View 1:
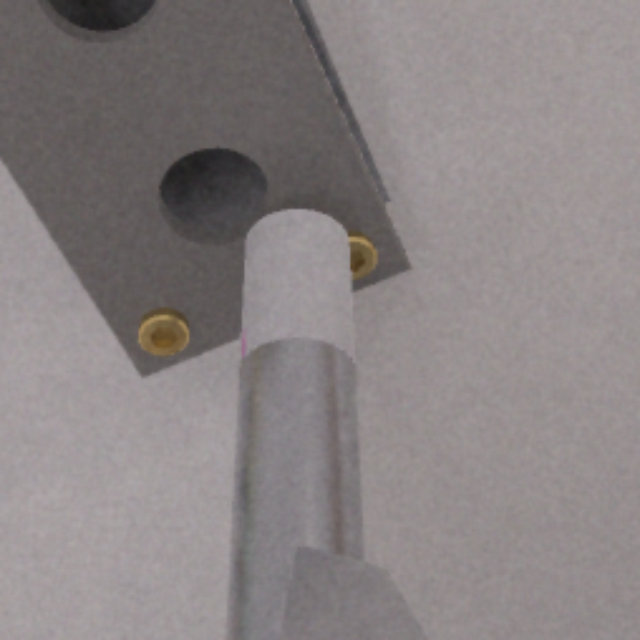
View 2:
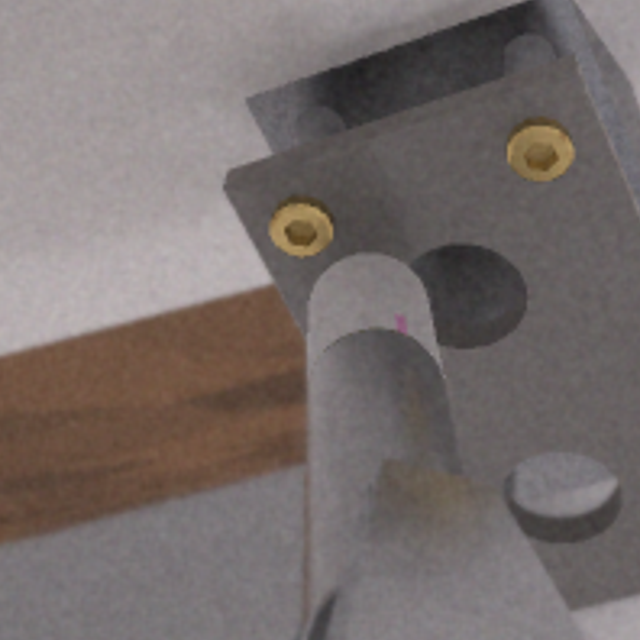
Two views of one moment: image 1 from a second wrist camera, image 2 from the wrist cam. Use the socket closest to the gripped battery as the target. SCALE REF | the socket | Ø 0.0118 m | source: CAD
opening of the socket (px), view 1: (214, 197)
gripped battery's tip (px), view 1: (297, 241)
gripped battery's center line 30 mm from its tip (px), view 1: (297, 530)
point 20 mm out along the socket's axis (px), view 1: (220, 314)
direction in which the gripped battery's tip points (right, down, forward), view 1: [0.02, -0.66, 0.75]
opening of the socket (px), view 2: (462, 297)
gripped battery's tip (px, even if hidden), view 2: (368, 309)
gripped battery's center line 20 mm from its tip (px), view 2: (379, 427)
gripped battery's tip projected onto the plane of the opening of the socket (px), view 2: (372, 270)
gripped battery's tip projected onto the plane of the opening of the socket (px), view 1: (292, 214)
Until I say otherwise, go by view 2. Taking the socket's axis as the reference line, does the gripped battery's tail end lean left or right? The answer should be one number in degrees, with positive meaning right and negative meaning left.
5
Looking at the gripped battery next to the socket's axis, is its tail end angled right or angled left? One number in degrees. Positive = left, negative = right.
-5
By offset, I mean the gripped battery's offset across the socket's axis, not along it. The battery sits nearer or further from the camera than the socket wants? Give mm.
Nearer, 2.4 mm.
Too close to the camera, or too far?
Too close.
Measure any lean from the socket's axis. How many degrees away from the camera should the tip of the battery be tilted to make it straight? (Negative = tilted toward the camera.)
-17°
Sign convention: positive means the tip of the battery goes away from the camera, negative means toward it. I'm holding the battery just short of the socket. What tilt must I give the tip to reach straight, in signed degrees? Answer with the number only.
-17
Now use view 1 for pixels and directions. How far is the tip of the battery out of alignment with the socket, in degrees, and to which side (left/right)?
7 degrees, right
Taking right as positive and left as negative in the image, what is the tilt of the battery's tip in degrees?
7°
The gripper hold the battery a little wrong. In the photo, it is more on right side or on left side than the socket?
Right side
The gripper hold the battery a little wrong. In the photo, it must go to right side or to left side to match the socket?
Left side
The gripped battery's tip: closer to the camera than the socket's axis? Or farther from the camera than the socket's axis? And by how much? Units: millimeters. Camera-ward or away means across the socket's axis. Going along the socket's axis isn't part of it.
farther, 3.2 mm
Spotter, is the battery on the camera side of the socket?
No
